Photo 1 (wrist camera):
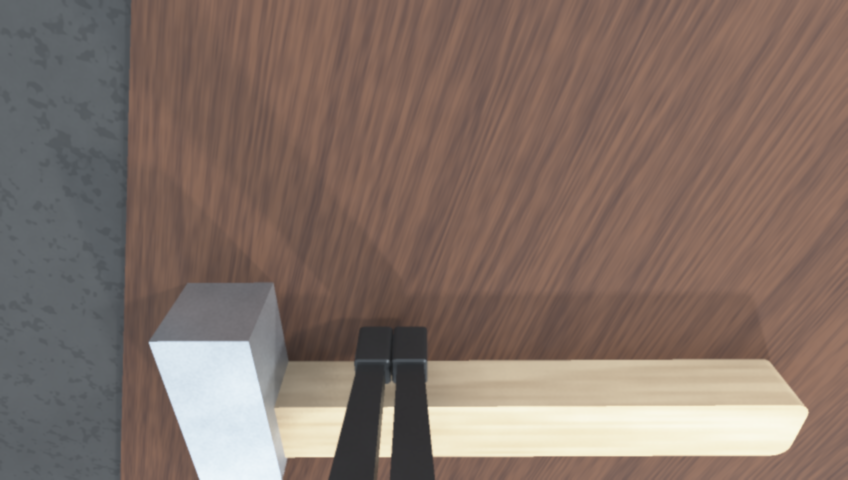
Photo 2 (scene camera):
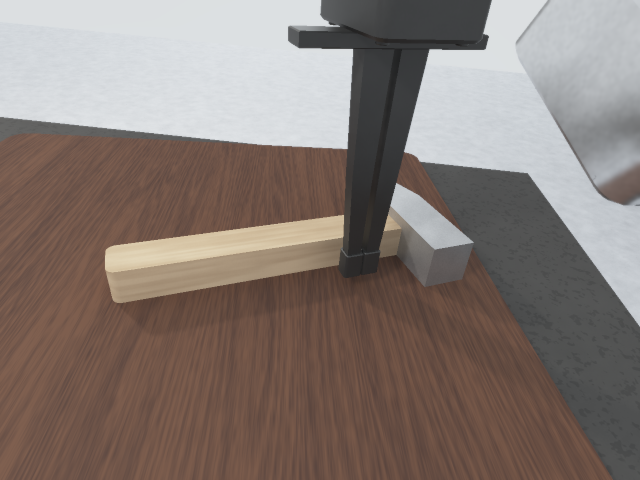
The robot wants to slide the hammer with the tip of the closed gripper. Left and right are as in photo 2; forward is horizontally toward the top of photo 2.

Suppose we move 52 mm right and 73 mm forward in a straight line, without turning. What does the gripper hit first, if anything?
The hammer
